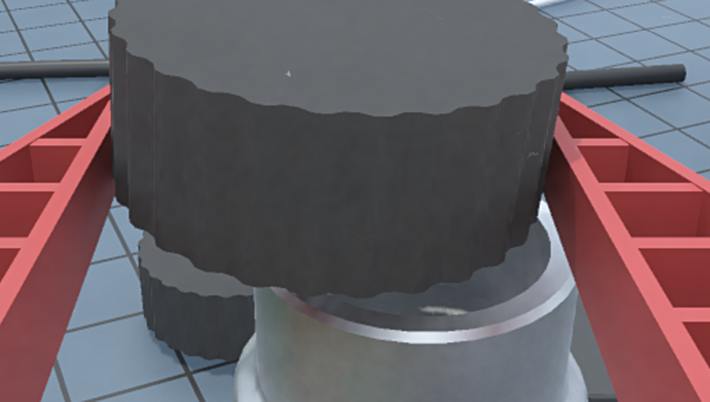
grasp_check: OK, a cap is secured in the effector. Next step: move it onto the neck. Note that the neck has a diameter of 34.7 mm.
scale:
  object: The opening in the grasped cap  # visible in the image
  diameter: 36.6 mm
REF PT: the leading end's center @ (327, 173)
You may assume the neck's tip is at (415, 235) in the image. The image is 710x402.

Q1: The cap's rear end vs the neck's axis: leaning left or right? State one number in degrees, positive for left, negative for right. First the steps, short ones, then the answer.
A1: Leading end at (327, 173)
10 mm back along its center line: (334, 82)
If it were straight, that would be at (327, 82)
The difference has a component of 7.6 px right
At about 10.38 px/mm, that's 7.6 / 10.38 = 0.7 mm
Its rear end leans asin(0.7 / 10) = 4° that way, so its leading end points left
Final answer: -4

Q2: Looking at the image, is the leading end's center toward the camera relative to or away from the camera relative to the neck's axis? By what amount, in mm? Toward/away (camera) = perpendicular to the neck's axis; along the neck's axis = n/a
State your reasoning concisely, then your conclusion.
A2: Leading end at (327, 173), neck at (415, 235)
Gap along the axis ≈ 8.6 mm
Pushed straight on, it lands at (327, 246)
Its miss has a component of 13.0 px toward the camera
Scale that way ≈ 5.1 px/mm
Offset = 13.0 / 5.1 = 2.5 mm
Final answer: toward, 2.5 mm
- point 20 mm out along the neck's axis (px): (423, 60)
